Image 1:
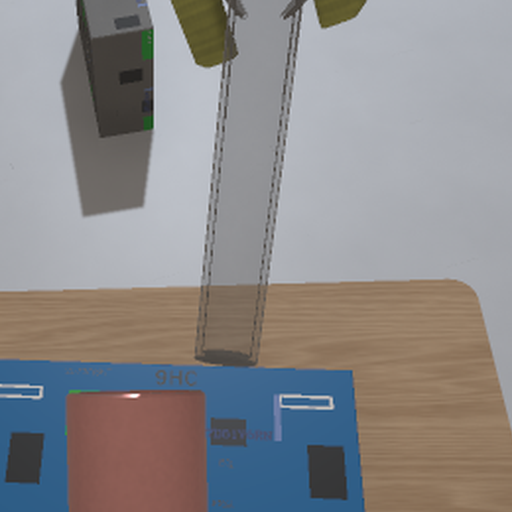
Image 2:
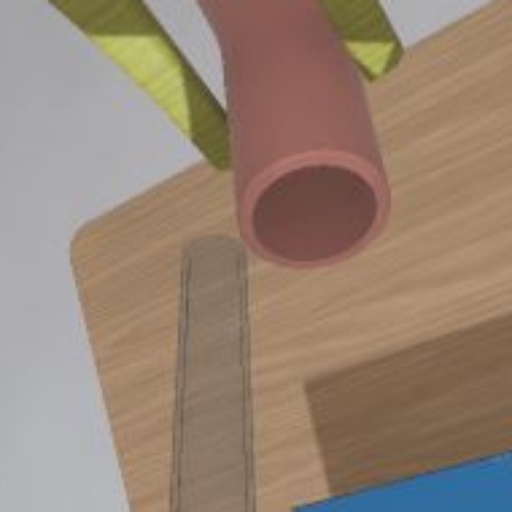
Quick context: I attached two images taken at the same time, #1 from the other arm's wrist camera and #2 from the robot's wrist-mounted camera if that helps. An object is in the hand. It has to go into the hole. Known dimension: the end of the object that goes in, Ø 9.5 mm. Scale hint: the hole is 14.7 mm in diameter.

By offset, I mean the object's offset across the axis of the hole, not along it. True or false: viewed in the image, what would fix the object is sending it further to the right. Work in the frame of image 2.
True
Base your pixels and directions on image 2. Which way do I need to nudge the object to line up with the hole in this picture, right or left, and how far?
Right, 12.2 mm
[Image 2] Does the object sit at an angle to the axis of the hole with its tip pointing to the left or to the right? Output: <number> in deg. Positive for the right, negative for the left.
+4.4
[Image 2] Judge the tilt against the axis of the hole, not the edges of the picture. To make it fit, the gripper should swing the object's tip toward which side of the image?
Left
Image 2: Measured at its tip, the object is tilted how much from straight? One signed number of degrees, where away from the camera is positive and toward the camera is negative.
-10.8°
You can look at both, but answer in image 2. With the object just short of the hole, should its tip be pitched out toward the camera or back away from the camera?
Back away from the camera
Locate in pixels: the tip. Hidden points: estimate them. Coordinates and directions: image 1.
(225, 361)
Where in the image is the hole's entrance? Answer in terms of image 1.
(134, 392)
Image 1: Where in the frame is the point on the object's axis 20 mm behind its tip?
(242, 205)
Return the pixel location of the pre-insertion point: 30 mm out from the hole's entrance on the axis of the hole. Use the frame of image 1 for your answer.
(129, 162)
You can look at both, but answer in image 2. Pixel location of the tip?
(214, 254)
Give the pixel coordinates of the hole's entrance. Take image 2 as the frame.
(313, 215)
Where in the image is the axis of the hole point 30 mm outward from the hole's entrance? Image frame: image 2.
(348, 418)
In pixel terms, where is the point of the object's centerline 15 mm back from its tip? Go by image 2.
(213, 365)
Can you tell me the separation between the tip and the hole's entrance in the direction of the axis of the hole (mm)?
3.7
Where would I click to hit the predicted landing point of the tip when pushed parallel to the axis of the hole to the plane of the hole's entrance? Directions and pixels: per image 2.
(212, 233)
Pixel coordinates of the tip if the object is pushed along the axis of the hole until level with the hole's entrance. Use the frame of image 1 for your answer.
(226, 391)
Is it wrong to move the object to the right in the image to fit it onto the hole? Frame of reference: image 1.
Yes
